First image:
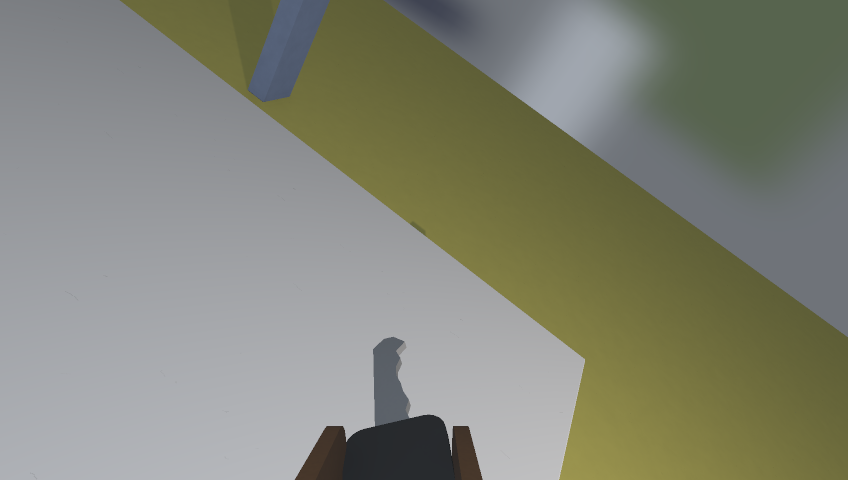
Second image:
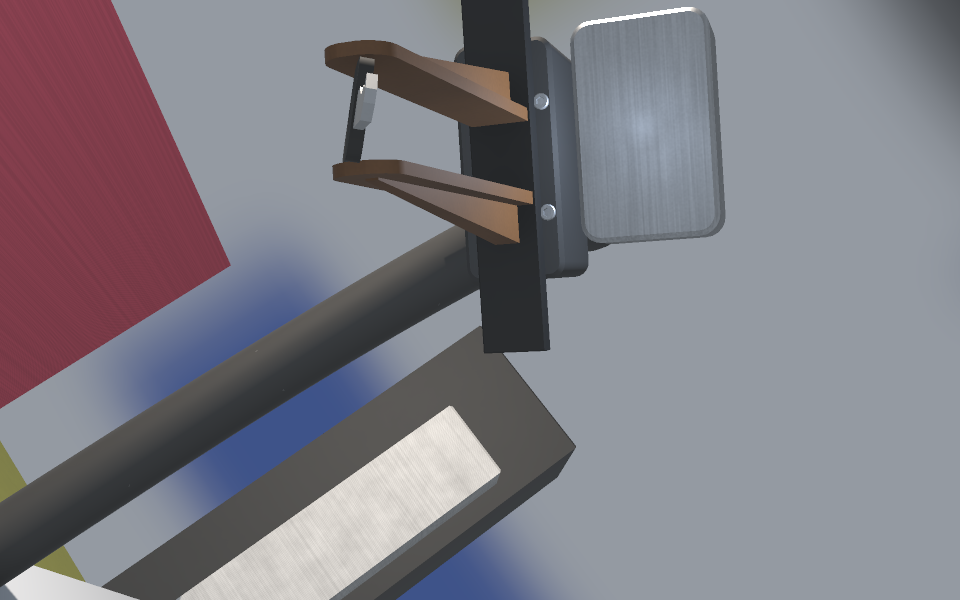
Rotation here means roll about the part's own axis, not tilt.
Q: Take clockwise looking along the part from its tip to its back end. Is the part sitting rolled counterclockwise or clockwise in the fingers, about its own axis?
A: clockwise
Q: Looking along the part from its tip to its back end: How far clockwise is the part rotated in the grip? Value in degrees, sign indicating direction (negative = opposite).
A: 12
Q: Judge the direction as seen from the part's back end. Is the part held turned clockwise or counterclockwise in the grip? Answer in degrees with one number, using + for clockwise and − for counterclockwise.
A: -12
